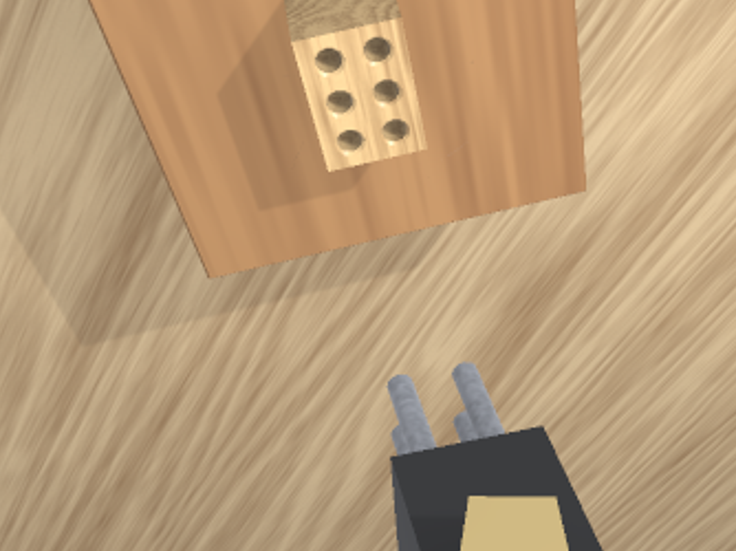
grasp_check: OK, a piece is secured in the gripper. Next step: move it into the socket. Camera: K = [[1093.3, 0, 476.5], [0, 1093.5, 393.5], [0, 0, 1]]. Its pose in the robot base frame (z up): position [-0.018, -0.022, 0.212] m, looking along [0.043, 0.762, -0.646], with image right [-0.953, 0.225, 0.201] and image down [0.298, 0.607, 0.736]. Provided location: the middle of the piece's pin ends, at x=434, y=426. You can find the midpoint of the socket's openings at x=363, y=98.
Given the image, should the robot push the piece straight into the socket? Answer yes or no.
No. Tilt the piece's rear end 5 degrees left and 6 degrees away from the camera, pivoting on its tip. Twist it 8 degrees counterclockwise, as seen from its rear end. Move the piece 0.8 mm right. Then slide it straight in.
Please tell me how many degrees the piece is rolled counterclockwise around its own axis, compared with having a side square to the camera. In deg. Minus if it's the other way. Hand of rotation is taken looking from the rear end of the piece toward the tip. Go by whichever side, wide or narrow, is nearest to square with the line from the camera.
-13
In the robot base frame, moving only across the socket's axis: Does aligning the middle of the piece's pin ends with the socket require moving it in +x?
No
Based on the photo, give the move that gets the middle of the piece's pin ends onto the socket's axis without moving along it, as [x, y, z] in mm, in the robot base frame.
[-0.9, -0.4, 0.0]
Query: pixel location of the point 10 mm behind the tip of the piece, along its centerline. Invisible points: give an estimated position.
x=455, y=482
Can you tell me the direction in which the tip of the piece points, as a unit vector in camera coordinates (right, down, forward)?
[-0.28, -0.64, 0.71]
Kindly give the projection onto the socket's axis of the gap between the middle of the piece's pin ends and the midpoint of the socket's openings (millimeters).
72.0 mm
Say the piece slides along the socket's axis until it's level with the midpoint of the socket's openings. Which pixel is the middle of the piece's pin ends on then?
x=358, y=101
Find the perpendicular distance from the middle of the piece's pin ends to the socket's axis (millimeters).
0.9 mm
